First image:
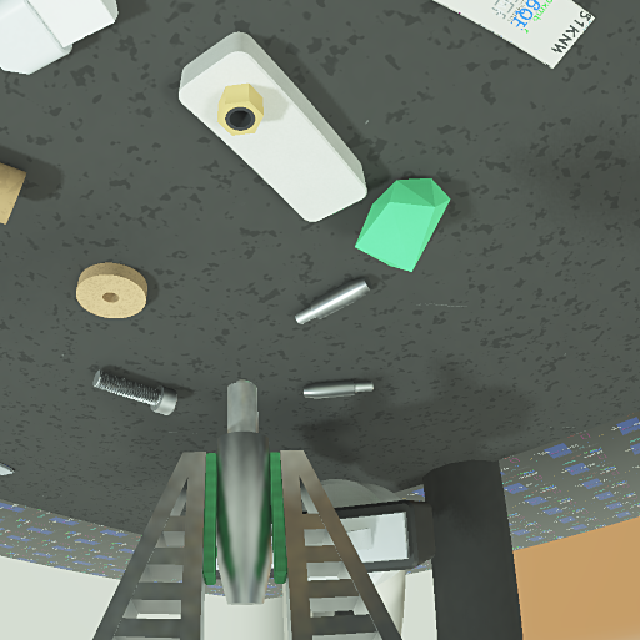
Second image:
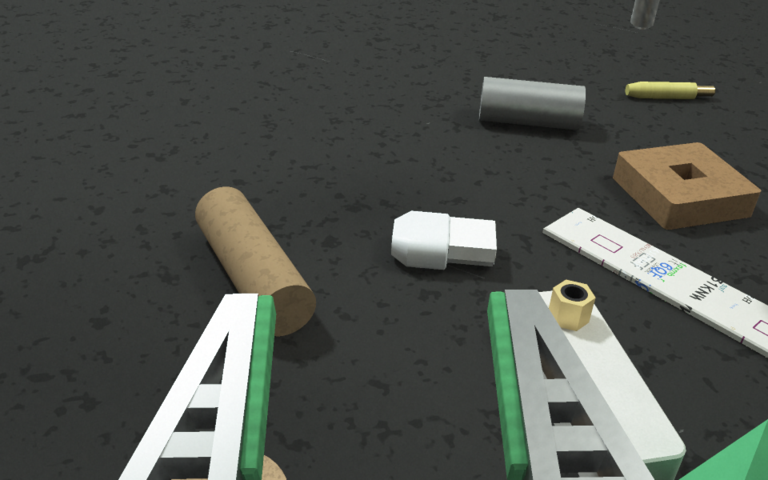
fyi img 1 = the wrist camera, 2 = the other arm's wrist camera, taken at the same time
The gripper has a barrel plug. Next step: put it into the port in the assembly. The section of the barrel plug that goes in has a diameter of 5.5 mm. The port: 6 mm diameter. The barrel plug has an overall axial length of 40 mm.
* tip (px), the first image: [242, 384]
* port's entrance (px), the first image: [240, 118]
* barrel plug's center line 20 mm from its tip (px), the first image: [243, 489]
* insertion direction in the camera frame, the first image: [0.00, -0.89, 0.45]
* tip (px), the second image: [641, 26]
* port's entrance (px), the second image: [574, 292]
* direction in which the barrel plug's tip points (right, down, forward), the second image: [-0.03, 0.77, 0.64]
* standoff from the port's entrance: 85.0 mm
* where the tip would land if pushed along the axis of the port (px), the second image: [576, 293]
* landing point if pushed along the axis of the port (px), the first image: [242, 119]
